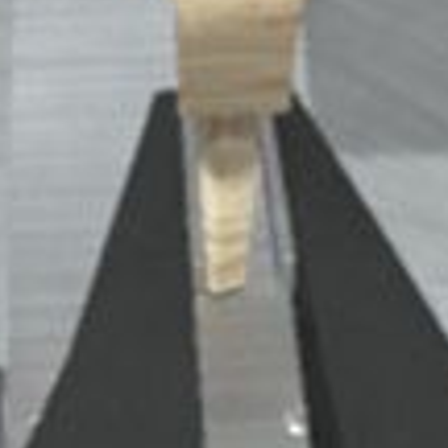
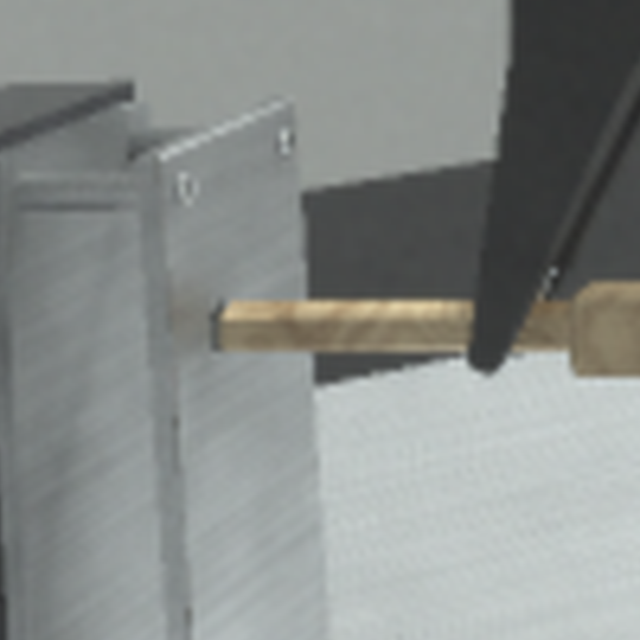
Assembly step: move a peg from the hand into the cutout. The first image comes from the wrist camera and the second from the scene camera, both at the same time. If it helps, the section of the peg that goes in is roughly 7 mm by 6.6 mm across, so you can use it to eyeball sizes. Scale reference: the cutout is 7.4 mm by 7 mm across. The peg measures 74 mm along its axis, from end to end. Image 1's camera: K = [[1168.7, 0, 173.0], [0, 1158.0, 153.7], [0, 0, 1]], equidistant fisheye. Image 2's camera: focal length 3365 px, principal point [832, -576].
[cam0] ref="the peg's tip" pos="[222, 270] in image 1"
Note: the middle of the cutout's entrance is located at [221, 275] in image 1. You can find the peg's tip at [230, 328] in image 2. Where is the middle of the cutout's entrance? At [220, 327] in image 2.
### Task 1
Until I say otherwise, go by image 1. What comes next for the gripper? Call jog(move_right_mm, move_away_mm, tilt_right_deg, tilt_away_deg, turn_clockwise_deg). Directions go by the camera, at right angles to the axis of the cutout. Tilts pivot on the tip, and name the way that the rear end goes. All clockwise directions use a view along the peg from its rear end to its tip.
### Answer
jog(-0.1, -0.1, 0, 0, 0)
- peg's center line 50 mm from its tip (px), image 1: [230, 78]
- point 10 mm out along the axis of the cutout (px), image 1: [222, 247]
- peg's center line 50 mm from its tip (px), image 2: [573, 327]
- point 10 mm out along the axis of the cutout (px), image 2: [287, 327]
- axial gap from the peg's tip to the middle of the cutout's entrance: 1.5 mm
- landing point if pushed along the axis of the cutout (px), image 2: [220, 328]
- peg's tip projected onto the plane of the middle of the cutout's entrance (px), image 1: [221, 274]
